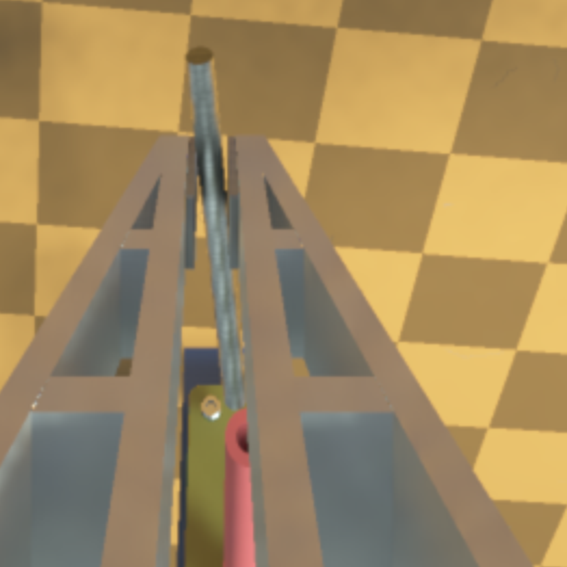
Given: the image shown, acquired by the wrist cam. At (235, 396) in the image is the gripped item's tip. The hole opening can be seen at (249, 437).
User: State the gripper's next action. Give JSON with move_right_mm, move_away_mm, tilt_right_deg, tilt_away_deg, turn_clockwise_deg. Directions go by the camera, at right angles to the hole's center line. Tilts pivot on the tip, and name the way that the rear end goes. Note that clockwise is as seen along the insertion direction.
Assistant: {"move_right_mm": 2.6, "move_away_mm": -1.5, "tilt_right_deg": 5, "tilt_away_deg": -2, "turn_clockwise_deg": 0}
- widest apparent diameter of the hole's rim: 33 px
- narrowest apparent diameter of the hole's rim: 27 px
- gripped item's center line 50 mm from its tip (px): (210, 161)
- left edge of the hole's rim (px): (236, 435)
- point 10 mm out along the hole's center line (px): (250, 398)
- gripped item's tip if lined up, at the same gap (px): (250, 408)
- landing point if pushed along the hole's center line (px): (234, 425)
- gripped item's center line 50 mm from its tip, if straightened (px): (239, 171)
